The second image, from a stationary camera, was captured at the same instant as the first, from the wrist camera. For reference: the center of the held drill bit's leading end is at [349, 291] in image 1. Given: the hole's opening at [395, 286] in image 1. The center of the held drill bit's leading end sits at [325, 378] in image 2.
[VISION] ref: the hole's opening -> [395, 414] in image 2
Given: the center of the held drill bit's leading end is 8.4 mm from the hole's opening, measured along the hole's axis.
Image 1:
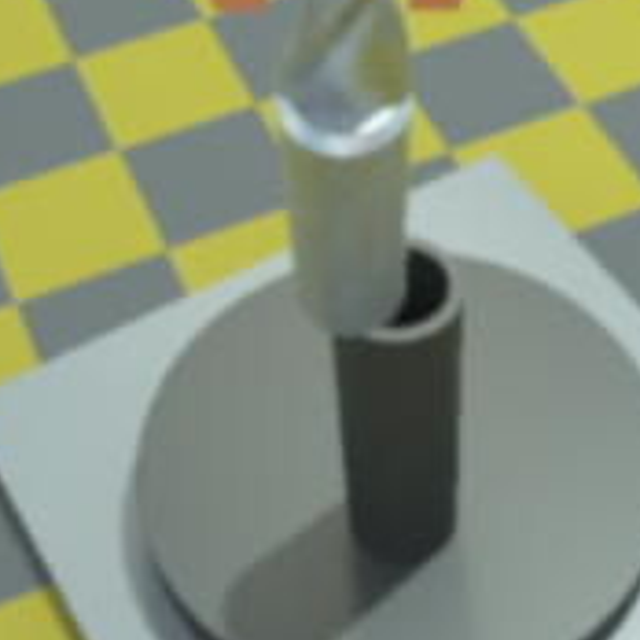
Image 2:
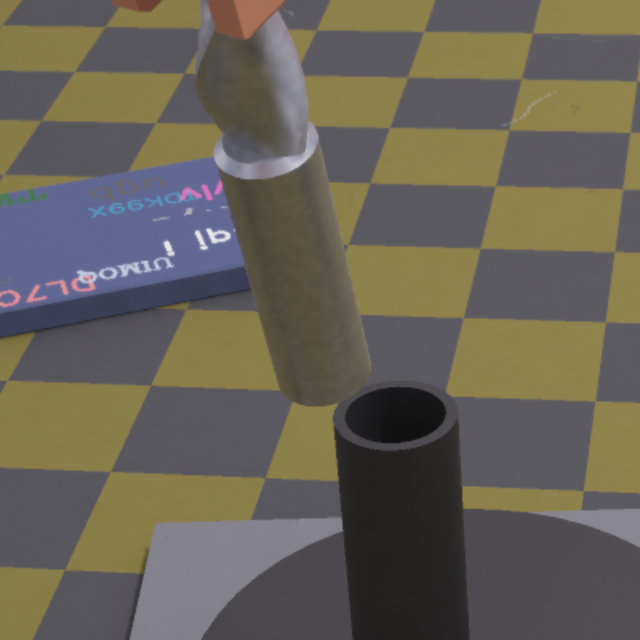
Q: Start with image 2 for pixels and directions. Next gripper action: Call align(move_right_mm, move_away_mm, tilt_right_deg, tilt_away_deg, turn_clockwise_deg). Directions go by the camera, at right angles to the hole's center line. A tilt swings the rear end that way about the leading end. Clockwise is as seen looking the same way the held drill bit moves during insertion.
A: align(8.5, 3.2, 6, 12, 0)
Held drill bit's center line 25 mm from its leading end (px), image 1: [346, 174]
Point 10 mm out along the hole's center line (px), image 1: [393, 229]
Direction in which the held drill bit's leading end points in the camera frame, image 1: [0.00, 0.39, 0.92]
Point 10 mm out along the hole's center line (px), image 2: [390, 349]
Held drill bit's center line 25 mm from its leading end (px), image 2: [287, 230]
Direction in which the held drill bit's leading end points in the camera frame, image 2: [0.12, 0.71, 0.69]
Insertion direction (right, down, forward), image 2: [0.03, 0.85, 0.52]
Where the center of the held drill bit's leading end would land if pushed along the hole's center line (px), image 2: [330, 433]
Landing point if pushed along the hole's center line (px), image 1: [353, 338]
